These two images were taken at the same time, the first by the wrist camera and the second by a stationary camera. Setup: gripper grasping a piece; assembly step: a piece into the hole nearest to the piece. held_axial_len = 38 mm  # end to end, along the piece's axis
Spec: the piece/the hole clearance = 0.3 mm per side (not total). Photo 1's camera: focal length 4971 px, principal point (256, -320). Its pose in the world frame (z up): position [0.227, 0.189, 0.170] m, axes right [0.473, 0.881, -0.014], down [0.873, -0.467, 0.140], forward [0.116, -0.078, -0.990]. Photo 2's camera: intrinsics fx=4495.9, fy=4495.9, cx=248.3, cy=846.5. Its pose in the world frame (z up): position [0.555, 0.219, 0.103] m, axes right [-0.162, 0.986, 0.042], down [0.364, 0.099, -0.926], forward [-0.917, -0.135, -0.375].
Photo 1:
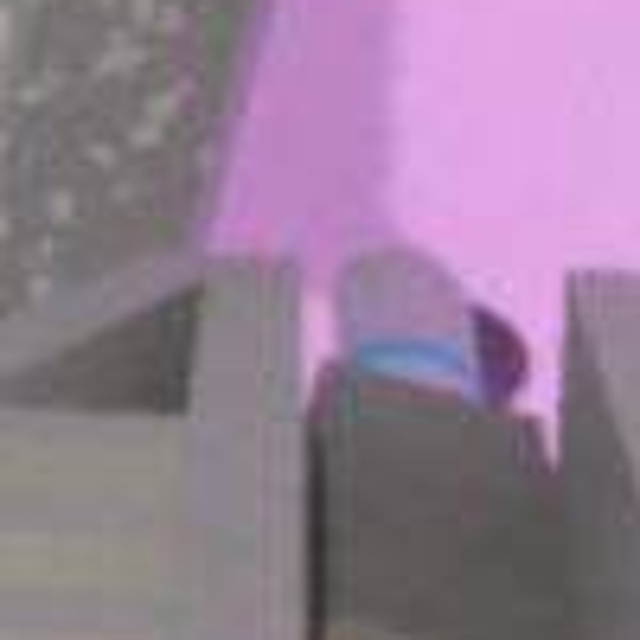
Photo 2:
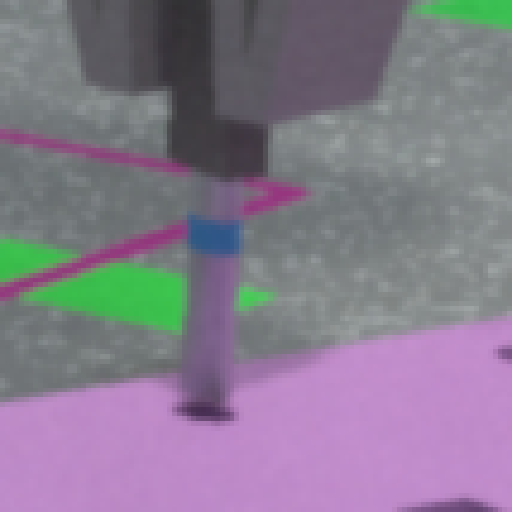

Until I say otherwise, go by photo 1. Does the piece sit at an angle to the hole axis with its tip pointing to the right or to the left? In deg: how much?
Left, 0.6°
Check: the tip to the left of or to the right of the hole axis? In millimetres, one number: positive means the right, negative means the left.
-1.4
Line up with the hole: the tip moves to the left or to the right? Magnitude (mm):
Right, 1.4 mm
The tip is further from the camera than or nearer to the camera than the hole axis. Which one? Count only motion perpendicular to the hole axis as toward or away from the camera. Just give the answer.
Nearer
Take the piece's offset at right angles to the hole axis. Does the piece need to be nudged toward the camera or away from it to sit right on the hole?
Away from it
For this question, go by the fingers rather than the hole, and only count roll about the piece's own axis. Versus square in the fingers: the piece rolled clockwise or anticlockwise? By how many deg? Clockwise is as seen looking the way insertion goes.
Clockwise, 13.8°
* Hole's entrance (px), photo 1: (449, 358)
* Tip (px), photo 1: (401, 299)
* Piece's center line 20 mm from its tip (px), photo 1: (419, 491)
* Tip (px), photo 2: (206, 392)
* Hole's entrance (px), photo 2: (205, 411)
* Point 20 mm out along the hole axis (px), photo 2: (216, 118)
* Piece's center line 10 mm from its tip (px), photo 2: (213, 248)
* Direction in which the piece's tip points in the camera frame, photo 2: [-0.05, 0.92, 0.38]
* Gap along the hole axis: 0.6 mm
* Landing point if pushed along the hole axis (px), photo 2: (206, 400)
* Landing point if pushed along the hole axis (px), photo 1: (401, 294)
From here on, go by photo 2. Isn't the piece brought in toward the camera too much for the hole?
No
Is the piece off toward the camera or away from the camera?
away from the camera
